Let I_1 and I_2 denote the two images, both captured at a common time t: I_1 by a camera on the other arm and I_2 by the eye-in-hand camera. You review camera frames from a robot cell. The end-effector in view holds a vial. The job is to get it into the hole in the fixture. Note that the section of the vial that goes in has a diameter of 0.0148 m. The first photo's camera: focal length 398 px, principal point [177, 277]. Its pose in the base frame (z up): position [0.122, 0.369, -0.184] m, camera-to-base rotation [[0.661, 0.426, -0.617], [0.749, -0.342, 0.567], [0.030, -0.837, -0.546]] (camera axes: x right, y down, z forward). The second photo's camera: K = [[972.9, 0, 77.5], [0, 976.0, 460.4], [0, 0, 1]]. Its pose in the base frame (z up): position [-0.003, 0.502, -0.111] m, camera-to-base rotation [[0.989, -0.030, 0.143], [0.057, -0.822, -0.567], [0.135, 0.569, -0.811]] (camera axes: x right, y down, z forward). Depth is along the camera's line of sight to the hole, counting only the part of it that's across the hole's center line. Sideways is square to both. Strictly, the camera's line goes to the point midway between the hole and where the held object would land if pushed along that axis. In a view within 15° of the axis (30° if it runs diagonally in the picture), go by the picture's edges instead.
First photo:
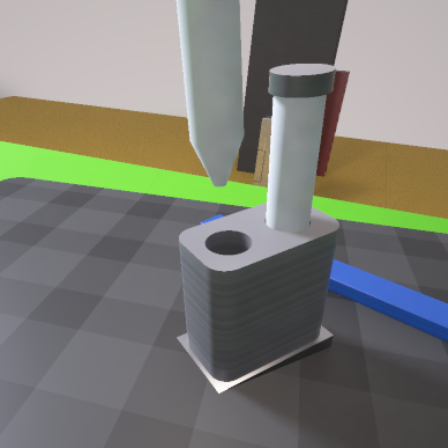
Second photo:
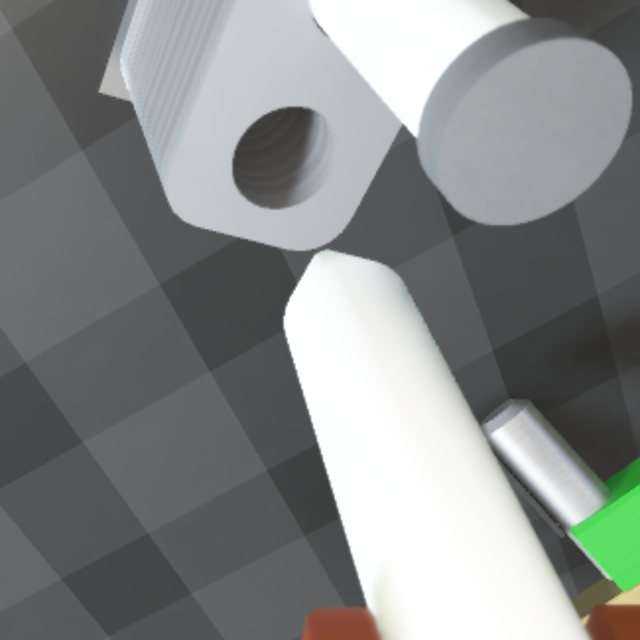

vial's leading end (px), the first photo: [220, 185]
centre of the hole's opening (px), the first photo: [228, 242]
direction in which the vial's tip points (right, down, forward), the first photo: [0.12, 0.86, 0.50]
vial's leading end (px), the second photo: [325, 263]
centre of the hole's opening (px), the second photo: [284, 159]
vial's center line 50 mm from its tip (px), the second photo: [431, 524]
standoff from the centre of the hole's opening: 21.6 mm
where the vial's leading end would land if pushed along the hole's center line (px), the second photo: [283, 187]
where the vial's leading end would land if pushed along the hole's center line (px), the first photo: [220, 248]

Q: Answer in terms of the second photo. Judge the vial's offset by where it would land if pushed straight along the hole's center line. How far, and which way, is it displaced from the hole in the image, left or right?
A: 2.1 mm left

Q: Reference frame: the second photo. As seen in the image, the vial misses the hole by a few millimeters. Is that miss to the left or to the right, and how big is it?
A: To the left, 2.1 mm

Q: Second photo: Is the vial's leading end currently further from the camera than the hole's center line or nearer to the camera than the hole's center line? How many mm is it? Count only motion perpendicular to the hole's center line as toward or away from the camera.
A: further, 3.7 mm

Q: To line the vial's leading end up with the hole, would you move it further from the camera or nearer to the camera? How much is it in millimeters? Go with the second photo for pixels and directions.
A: nearer, 3.7 mm

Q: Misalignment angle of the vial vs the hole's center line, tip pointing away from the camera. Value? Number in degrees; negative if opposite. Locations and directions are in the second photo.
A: 6

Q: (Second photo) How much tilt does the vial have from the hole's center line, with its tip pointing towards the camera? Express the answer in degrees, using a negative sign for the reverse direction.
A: -6

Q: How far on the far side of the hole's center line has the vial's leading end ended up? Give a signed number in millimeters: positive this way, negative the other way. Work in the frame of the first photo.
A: -3.5

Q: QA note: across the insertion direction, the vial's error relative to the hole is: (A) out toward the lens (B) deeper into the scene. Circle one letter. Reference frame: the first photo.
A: A
